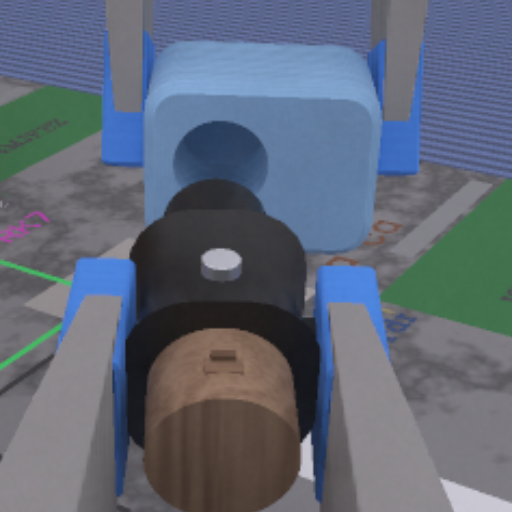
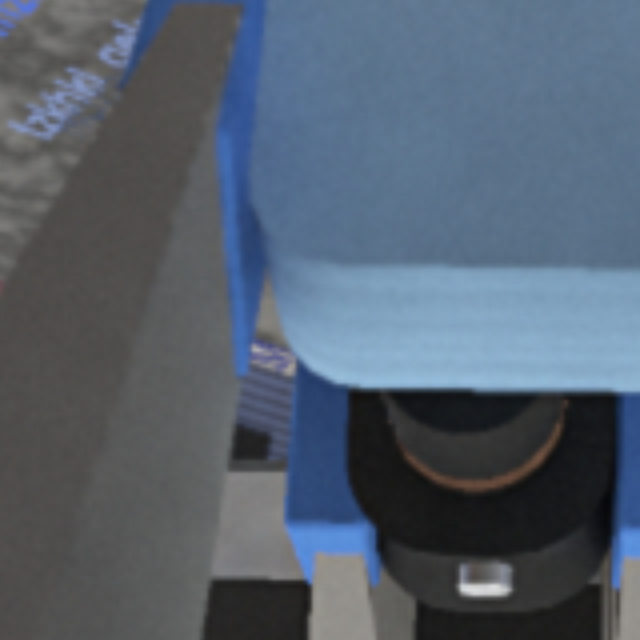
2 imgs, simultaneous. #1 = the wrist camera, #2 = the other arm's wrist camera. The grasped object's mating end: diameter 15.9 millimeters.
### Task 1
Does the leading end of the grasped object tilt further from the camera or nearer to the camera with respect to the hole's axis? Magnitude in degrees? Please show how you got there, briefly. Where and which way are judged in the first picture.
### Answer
If it were straight, the grasped object would be seen about 26° from end-on
It's seen about 30° from end-on
Its tail end leans 30 - 26 = 4° further from the camera, so its leading end points nearer to the camera
So: Nearer, 4°
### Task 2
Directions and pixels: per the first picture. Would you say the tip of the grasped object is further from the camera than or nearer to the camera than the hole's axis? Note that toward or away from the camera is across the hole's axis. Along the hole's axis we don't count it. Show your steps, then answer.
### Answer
The first picture: leading end at [214, 222], hole at [220, 165]
The second picture: leading end at [465, 347], hole at [464, 217]
Let g be the gap along the axis, d the offset away from the first picture's camera, and s the offset to the right in the first picture
s ≈ -0.5 mm
In the first picture it looks 8.6 mm out along the axis: 0.4 g + 0.92 d = 8.6
In the second picture it looks 10.9 mm out along the axis: 0.44 g - 0.9 d + 0.07 s = 10.9
Solving: g = 23.3 mm, d = -0.8 mm
So: Nearer
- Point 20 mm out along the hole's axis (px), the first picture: [218, 217]
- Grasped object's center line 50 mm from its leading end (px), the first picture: [221, 437]
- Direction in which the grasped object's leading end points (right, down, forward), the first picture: [-0.04, -0.54, 0.84]
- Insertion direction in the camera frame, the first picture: [0.00, -0.49, 0.87]
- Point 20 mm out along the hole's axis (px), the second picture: [470, 322]
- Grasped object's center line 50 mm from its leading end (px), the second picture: [499, 506]
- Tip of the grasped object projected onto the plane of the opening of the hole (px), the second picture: [457, 227]
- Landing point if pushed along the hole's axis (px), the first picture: [218, 161]
